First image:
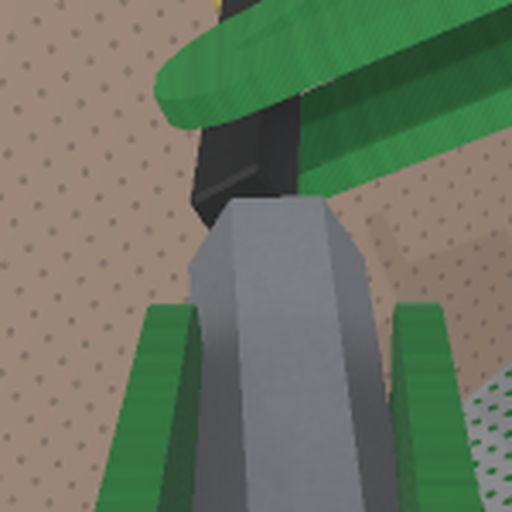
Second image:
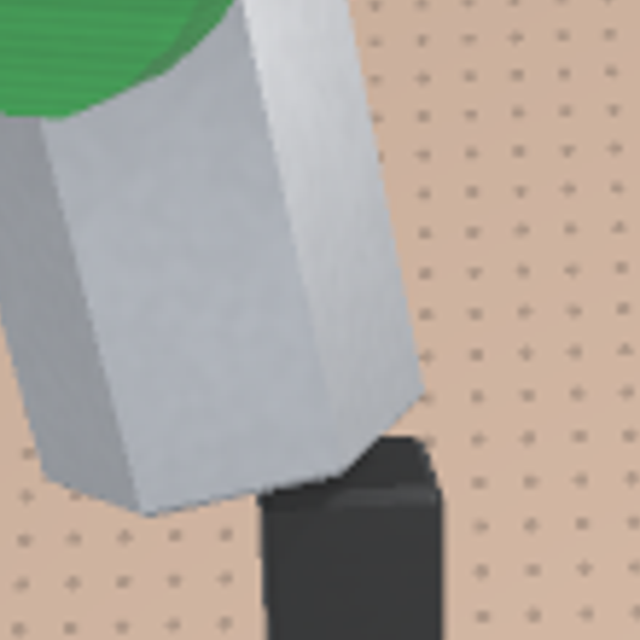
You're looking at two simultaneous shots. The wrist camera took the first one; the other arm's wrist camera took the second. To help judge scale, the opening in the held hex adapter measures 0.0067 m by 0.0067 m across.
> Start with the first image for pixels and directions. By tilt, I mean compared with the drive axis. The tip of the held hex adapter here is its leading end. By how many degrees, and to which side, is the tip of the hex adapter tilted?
5° to the left
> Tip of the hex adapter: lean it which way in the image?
Right
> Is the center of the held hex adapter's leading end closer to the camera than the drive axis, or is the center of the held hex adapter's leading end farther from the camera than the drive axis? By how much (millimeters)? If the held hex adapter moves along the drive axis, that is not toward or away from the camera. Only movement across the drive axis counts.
2.9 mm farther
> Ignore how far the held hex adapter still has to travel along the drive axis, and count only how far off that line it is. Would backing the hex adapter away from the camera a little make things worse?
Yes
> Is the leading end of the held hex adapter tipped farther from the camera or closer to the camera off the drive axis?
Closer
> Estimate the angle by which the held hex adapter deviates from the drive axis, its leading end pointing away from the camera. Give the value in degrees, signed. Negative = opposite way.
-8
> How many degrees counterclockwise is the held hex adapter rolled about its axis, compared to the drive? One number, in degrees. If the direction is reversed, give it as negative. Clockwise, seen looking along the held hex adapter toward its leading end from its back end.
0
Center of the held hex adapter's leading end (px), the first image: [276, 258]
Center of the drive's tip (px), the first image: [243, 216]
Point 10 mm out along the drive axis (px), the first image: [238, 278]
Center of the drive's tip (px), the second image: [346, 463]
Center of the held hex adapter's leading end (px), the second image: [236, 443]
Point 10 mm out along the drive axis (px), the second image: [335, 180]
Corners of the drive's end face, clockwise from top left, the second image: [266, 443], [414, 434], [430, 485], [275, 494]
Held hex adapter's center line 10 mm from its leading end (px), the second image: [168, 160]
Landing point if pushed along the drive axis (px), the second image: [238, 476]
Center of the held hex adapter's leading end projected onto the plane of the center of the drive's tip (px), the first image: [276, 251]
